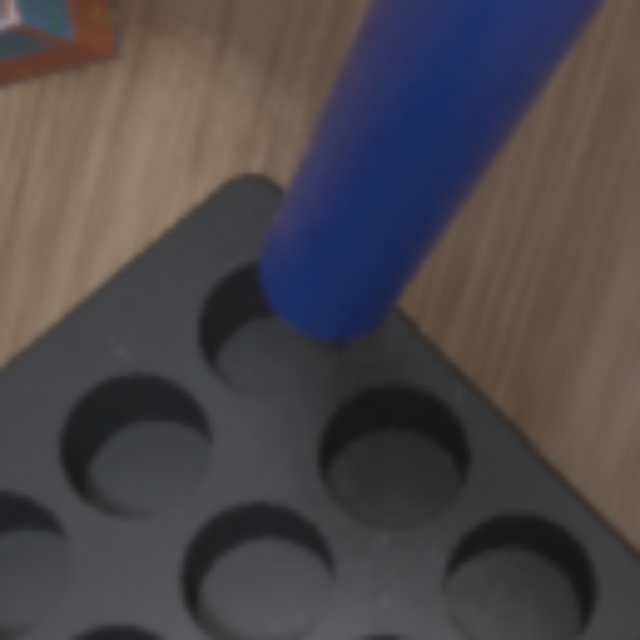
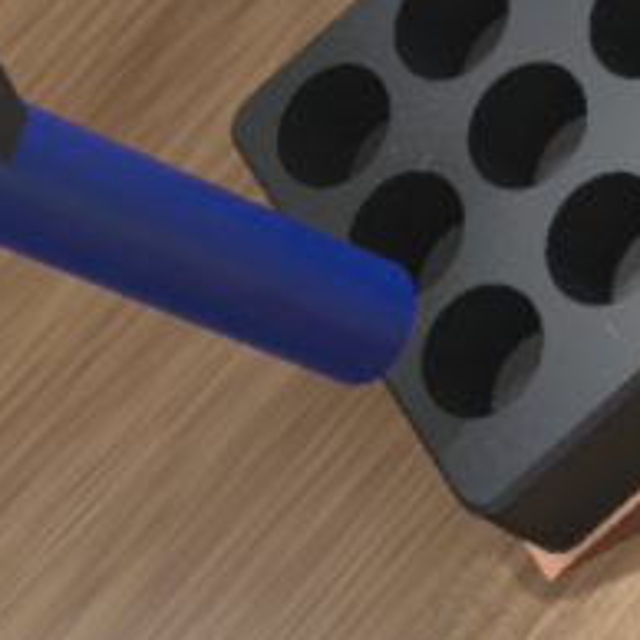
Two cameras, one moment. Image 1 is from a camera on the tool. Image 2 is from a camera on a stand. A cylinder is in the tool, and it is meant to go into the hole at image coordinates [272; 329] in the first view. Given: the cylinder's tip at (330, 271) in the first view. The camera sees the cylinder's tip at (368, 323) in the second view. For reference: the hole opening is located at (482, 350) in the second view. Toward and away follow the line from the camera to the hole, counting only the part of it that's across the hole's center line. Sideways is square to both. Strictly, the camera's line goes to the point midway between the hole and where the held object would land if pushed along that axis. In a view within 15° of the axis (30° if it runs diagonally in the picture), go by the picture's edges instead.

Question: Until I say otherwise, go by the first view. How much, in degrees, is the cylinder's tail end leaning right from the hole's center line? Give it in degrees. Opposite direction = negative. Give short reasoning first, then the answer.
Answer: Tip at (330, 271)
50 mm back along its center line: (425, 102)
If it were straight, that would be at (316, 93)
The difference has a component of 107.5 px right
At about 9.07 px/mm, that's 107.5 / 9.07 = 11.9 mm
Its tail end leans asin(11.9 / 50) = 14° that way, so its tip points left
Answer: 14

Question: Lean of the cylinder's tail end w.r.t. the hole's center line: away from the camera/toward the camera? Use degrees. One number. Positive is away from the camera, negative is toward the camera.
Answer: -2
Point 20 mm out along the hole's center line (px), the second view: (417, 311)
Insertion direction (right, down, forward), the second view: [0.42, 0.41, 0.81]
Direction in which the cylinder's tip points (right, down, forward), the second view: [0.62, 0.38, 0.68]
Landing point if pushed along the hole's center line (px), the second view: (430, 359)
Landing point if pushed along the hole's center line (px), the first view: (334, 320)

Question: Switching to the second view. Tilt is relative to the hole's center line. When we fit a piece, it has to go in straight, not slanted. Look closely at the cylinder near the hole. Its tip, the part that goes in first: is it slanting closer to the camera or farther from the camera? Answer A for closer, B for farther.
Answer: A
